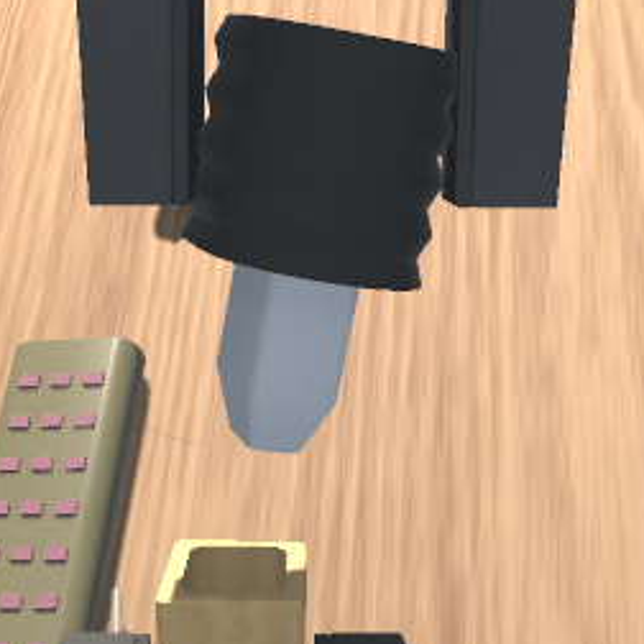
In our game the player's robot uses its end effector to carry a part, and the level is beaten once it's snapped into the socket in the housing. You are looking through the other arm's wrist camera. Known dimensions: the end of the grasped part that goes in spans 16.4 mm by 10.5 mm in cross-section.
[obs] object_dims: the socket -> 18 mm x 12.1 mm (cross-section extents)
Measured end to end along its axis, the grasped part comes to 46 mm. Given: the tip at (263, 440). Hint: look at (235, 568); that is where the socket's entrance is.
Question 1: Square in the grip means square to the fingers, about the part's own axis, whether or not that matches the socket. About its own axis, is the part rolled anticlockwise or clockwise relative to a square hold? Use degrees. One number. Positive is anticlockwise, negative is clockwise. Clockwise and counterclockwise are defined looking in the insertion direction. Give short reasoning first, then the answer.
Across its tip, its midline runs from (238, 437) to (288, 442)
Square in the fingers, that would run from (237, 435) to (289, 445)
So it's rolled about 19° anticlockwise
Answer: 19
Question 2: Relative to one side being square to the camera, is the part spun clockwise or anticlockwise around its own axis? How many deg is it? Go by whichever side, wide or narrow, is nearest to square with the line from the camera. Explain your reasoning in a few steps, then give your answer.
Across its tip, its midline runs from (238, 437) to (288, 442)
Square to the camera, that would run from (237, 435) to (289, 445)
So it's rolled about 19° anticlockwise
Answer: 19° anticlockwise
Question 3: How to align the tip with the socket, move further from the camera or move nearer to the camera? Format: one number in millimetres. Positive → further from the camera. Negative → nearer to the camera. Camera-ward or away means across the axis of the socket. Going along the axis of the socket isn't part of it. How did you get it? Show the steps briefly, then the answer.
Tip at (263, 440), socket at (235, 568)
Gap along the axis ≈ 16.2 mm
Pushed straight in, it lands at (262, 574)
Its miss has a component of 5.6 px nearer to the camera
Scale that way ≈ 2.73 px/mm
Offset = 5.6 / 2.73 = 2.1 mm
Answer: 2.1
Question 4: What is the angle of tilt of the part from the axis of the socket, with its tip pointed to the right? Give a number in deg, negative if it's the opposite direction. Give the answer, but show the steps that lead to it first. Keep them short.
Tip at (263, 440)
30 mm back along its center line: (313, 181)
If it were straight, that would be at (265, 176)
The difference has a component of 48.0 px to the right
At about 9.05 px/mm, that's 48.0 / 9.05 = 5.3 mm
Its rear end leans asin(5.3 / 30) = 10° that way, so its tip points to the left
Answer: -10
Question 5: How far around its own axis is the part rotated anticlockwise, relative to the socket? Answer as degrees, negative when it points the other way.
19
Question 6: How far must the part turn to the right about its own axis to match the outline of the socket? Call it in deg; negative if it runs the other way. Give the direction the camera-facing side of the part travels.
-19
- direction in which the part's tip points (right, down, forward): [-0.18, 0.96, 0.22]
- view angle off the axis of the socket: 71°
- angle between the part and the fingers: 10°
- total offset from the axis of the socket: 3.9 mm
